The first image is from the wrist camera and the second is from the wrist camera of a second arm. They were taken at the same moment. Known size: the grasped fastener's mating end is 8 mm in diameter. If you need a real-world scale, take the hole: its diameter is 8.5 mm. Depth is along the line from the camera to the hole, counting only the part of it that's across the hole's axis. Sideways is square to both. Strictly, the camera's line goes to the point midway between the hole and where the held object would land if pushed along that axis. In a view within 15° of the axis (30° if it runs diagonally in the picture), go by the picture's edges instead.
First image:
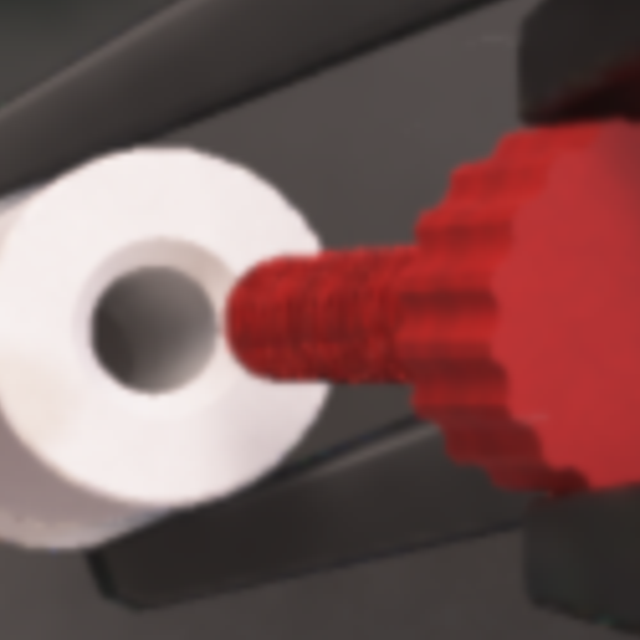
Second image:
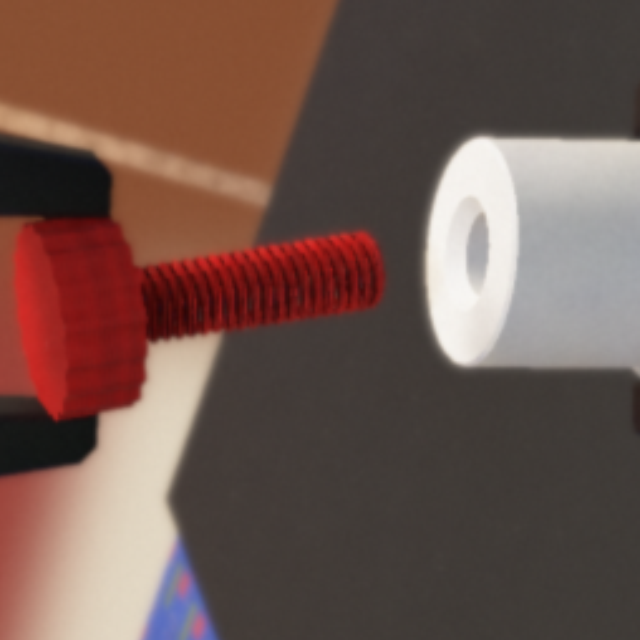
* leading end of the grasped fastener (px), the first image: (278, 319)
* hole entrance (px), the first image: (162, 327)
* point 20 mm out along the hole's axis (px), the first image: (282, 280)
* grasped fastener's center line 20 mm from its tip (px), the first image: (485, 312)
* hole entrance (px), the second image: (466, 253)
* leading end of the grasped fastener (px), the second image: (367, 269)
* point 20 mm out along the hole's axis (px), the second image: (273, 250)
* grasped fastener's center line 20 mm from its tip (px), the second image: (178, 299)
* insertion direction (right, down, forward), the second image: [1.00, 0.01, 0.05]
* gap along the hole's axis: 11.1 mm
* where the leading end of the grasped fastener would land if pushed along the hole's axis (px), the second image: (476, 271)
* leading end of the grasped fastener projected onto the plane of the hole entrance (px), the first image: (212, 343)
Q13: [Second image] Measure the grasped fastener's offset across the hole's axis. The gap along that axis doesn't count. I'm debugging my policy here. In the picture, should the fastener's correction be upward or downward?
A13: Upward
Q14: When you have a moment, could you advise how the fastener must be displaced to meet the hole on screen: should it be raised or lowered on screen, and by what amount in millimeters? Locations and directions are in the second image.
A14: Raised, 1.8 mm
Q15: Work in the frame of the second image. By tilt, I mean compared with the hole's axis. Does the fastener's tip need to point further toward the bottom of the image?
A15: Yes
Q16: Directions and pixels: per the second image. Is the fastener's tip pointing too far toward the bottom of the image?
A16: No
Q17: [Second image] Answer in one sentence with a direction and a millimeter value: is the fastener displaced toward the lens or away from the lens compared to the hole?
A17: It is displaced 2.9 mm toward the lens.
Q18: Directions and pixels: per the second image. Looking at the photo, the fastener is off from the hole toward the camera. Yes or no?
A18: Yes
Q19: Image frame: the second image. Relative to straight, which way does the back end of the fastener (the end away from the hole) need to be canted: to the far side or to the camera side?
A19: Far side
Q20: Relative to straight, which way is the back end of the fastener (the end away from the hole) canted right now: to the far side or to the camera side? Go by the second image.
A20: Camera side
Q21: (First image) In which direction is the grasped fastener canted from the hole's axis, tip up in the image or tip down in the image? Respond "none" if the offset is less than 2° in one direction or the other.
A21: up
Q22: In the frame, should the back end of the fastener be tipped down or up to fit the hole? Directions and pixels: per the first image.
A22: up
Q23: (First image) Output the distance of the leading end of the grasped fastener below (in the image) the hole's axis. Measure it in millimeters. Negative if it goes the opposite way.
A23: +2.1
